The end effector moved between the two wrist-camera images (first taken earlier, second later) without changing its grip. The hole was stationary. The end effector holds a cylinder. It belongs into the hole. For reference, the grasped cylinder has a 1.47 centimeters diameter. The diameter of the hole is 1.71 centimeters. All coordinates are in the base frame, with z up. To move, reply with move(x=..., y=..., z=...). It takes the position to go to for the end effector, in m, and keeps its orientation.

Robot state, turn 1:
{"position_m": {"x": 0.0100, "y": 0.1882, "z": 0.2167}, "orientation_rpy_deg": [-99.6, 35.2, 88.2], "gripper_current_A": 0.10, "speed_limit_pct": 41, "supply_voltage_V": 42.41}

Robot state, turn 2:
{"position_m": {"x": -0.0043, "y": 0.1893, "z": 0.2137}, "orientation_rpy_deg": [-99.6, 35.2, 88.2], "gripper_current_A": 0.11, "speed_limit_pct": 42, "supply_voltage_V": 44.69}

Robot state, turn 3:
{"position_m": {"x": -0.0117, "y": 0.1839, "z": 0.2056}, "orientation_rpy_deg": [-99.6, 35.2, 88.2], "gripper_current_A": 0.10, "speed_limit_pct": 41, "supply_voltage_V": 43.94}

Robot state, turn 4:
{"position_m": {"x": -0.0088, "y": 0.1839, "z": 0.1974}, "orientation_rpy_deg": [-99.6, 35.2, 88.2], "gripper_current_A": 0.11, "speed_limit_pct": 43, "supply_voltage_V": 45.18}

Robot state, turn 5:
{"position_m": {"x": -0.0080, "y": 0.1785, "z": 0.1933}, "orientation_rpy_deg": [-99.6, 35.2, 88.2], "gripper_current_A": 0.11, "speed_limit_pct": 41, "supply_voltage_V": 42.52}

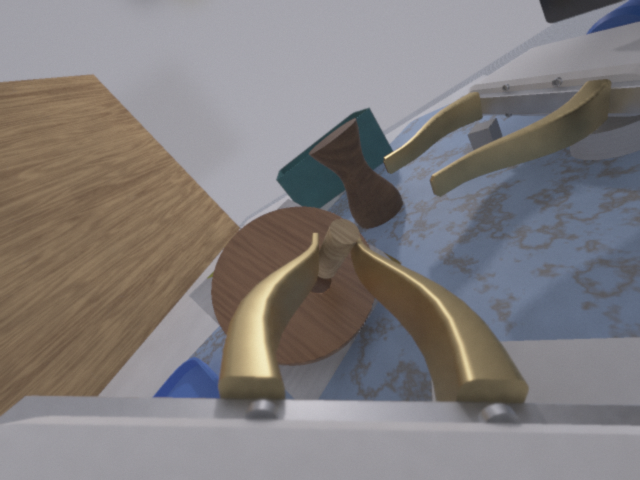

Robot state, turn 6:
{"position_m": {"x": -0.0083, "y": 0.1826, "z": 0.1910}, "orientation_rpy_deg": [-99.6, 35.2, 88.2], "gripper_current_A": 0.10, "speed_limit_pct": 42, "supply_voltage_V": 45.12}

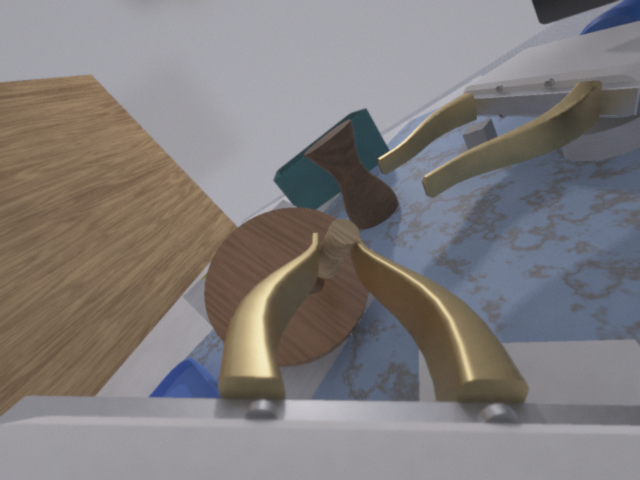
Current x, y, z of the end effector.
{"x": -0.0083, "y": 0.1826, "z": 0.1910}
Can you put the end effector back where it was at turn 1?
move(x=0.0100, y=0.1882, z=0.2167)
